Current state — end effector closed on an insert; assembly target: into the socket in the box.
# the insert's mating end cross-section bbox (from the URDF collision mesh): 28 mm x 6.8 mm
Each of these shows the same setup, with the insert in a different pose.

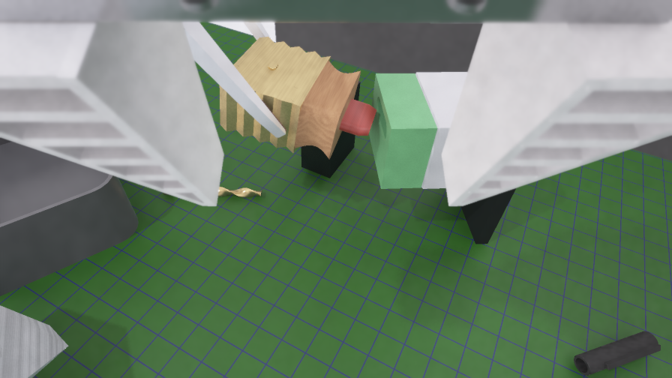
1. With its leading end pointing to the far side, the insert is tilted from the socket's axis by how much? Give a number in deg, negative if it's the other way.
-11

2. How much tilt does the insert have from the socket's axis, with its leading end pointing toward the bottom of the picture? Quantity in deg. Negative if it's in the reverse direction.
19

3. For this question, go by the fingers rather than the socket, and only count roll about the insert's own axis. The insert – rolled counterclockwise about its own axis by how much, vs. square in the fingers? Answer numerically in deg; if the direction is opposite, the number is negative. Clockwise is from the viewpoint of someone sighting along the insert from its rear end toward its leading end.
-2

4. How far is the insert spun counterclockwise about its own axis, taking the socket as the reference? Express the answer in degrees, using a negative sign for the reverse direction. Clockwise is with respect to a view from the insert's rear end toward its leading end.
0

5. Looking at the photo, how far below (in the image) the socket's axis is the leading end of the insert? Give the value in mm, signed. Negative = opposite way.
2.4

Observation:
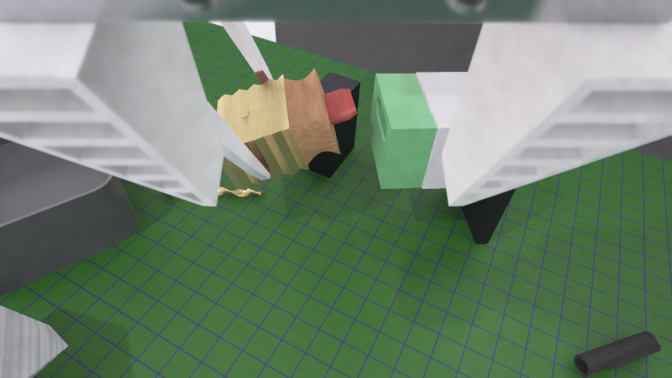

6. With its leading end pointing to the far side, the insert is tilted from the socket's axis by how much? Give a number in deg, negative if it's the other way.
-7

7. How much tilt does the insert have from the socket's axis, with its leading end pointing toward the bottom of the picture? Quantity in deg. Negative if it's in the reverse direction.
-17

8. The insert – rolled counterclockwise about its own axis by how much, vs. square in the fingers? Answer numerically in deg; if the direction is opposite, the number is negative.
11

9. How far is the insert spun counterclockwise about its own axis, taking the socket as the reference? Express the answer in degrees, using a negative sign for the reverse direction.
1

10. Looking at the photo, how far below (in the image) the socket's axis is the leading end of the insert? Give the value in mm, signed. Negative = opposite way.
-10.2

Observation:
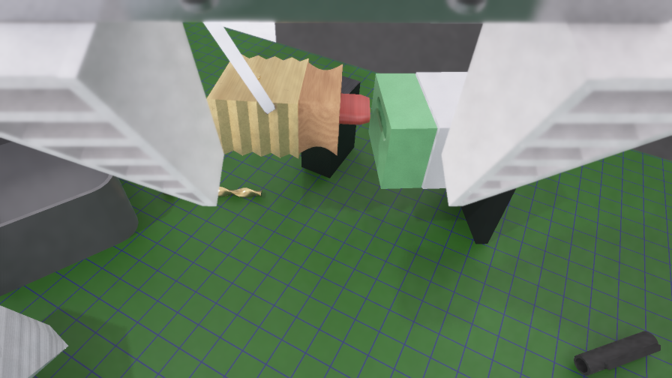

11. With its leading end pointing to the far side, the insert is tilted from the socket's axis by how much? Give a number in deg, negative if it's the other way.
-6

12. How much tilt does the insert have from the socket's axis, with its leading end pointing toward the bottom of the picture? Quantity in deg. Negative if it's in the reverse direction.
4

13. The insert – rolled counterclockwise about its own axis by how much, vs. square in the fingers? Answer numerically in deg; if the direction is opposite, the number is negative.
-31

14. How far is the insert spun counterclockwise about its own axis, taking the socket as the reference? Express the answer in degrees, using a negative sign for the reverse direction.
7

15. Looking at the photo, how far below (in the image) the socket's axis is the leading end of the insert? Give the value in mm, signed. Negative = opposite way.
-4.8

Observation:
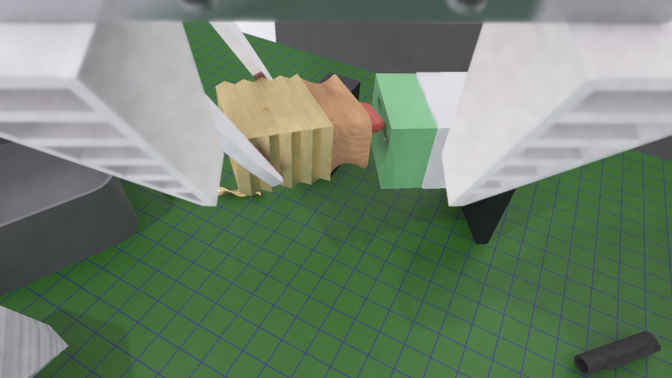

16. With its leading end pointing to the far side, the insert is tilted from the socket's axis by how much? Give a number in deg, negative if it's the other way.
15

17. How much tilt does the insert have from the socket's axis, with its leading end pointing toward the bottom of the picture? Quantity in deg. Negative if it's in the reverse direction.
-7

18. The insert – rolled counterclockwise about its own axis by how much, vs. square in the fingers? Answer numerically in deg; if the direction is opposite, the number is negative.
6

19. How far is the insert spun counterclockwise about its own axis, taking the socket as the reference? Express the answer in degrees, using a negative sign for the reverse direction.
6

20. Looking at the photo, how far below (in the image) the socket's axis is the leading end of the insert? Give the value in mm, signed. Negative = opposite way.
-1.4

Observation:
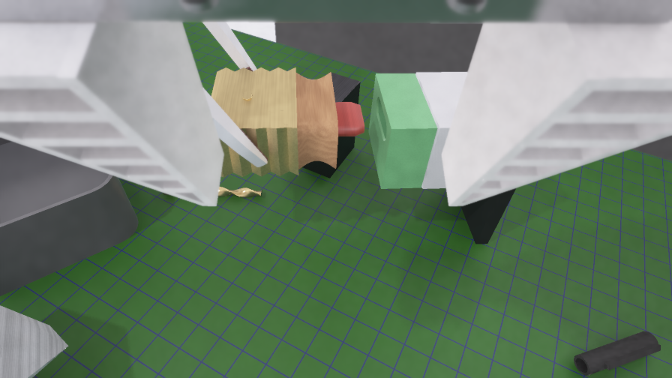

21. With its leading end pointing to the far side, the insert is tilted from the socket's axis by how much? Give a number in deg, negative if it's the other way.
0

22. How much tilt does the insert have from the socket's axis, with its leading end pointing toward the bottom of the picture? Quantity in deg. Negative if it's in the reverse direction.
0

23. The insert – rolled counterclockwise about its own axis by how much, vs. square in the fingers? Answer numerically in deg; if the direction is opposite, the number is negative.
0

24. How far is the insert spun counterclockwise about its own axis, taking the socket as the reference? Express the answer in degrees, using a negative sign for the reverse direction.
0

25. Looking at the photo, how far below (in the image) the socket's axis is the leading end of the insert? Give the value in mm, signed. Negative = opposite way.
0.0

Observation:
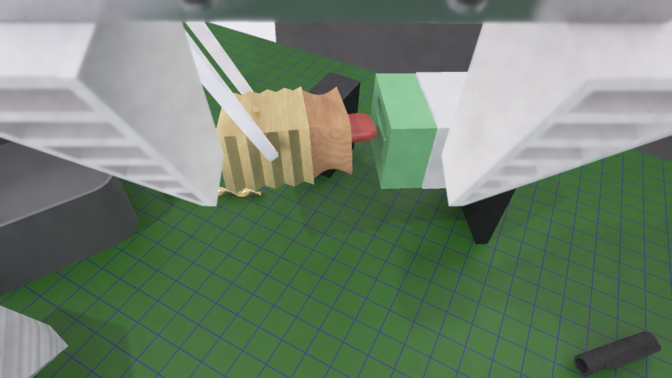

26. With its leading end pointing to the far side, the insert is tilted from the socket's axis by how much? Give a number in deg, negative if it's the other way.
1

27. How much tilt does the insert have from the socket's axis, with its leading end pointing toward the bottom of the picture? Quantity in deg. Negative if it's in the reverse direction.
-5

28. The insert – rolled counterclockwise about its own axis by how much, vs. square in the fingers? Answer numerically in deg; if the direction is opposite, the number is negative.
-16

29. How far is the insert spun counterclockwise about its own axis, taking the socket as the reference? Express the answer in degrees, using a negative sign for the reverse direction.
12

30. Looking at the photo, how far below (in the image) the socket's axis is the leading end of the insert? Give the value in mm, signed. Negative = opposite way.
4.1

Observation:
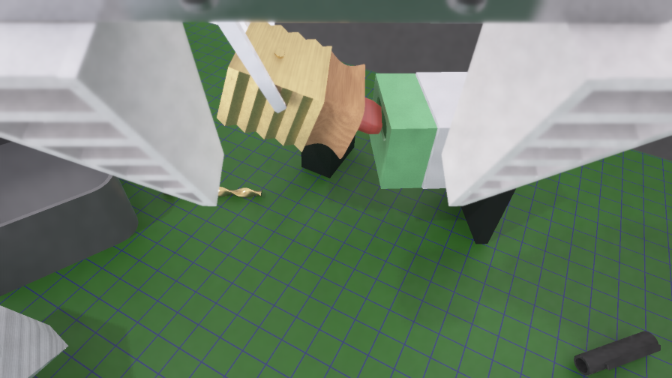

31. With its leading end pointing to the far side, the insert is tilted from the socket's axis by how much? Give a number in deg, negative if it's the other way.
5

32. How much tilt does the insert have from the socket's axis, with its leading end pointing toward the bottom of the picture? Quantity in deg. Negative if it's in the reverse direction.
20

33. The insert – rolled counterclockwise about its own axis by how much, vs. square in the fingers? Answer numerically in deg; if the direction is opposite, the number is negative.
-21

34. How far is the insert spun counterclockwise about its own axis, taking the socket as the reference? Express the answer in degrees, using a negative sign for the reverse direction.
0

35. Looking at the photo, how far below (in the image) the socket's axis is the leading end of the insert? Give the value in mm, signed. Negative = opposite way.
1.0

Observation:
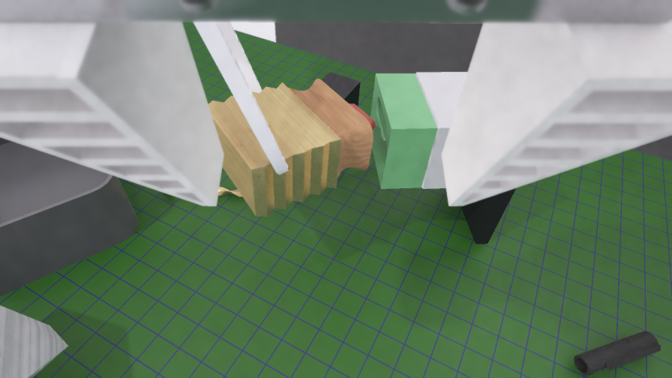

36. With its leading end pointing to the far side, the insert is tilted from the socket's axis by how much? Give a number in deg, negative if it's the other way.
26

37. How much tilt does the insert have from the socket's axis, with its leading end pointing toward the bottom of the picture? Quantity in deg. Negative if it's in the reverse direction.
-15

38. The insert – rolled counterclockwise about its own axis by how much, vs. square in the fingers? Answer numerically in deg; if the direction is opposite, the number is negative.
-29

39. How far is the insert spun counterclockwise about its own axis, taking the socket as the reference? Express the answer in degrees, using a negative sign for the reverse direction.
1

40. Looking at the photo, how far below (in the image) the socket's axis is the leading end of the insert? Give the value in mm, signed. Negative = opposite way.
-1.5
